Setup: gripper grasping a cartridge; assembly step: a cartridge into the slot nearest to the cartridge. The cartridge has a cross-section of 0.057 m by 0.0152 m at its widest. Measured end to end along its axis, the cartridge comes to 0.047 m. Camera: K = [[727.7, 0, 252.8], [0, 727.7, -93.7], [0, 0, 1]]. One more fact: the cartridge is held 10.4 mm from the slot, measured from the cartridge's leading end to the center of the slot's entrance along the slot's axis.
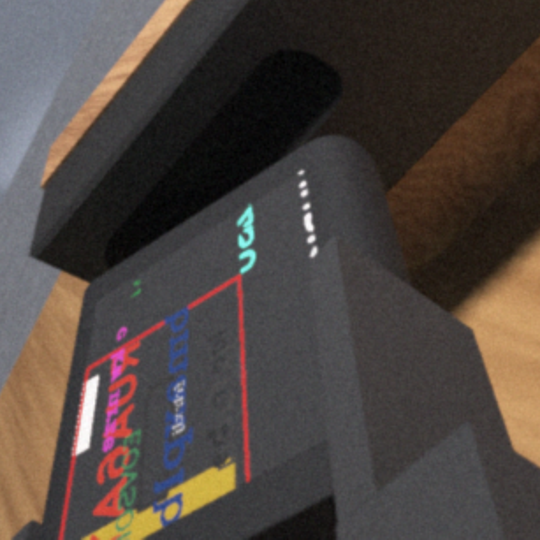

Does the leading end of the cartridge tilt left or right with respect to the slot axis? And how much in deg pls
right, 2°

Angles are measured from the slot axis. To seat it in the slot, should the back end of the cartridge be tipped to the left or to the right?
right
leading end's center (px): [226, 239]

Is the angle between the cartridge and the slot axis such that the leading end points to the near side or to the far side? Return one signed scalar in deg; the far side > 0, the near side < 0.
-1

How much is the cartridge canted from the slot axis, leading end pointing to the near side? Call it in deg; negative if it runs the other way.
1
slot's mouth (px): [219, 176]

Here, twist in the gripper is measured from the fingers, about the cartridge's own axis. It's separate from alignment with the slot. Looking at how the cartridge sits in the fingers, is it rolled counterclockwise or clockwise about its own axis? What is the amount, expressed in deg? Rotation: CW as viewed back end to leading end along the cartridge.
clockwise, 12°
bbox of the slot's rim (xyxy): [104, 50, 342, 287]
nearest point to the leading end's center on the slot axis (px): [221, 220]
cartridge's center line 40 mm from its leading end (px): [232, 518]
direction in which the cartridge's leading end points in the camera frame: [-0.05, -0.39, 0.92]

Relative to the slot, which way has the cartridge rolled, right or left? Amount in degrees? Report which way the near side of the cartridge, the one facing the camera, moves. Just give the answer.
right, 15°
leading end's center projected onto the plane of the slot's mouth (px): [223, 193]
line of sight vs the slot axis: 42°
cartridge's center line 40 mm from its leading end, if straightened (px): [243, 512]

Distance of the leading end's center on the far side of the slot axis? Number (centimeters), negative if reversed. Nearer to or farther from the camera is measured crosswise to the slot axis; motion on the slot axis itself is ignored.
0.40
